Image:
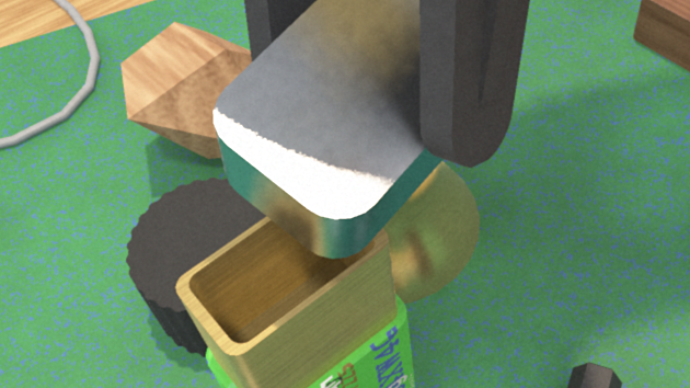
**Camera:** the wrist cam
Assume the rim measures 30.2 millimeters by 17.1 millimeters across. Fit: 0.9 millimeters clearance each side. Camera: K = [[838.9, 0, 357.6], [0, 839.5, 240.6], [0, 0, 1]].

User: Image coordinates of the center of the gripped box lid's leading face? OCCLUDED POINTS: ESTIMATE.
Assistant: [360, 128]
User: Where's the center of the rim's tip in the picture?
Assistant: [282, 262]
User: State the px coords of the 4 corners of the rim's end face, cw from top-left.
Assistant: [169, 284], [326, 174], [395, 240], [232, 362]
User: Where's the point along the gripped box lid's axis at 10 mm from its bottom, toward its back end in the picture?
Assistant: [364, 90]
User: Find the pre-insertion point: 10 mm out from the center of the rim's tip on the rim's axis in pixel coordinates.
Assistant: [269, 225]
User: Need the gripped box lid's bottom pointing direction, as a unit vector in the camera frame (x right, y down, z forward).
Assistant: [-0.05, 0.36, 0.93]
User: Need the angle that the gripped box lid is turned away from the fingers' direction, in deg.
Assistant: 40 deg
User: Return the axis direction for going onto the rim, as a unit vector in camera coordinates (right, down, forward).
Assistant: [0.10, 0.54, 0.84]
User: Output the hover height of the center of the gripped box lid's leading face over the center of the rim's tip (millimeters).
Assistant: 18 mm
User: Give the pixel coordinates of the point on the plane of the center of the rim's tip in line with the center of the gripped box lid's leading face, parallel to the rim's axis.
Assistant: [371, 204]
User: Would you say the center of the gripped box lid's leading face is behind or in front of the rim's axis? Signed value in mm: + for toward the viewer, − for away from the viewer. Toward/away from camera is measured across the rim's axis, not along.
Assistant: -7
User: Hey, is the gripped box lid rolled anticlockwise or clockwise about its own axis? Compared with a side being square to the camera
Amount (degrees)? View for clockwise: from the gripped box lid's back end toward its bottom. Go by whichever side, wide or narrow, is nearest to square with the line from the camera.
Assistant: Clockwise, 34 deg
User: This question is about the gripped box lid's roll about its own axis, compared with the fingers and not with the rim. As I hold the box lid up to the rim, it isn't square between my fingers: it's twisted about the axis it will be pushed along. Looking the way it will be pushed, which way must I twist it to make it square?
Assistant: Counterclockwise
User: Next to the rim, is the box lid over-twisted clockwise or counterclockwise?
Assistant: counterclockwise
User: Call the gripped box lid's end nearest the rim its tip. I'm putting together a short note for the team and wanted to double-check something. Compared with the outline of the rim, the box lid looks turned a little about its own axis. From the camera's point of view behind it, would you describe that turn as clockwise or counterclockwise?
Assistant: Counterclockwise
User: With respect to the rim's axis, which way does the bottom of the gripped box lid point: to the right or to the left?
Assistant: Left
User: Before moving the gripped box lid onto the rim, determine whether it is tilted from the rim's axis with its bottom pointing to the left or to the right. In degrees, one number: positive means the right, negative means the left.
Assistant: -6
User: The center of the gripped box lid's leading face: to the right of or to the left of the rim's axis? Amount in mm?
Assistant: Right, 15 mm
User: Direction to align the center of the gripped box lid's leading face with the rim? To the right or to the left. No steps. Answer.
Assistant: Left
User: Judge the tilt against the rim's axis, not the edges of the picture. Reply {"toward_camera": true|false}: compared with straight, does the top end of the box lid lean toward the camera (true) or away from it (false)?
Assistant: {"toward_camera": true}
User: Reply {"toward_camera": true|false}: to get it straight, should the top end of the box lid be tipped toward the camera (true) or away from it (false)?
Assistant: {"toward_camera": false}
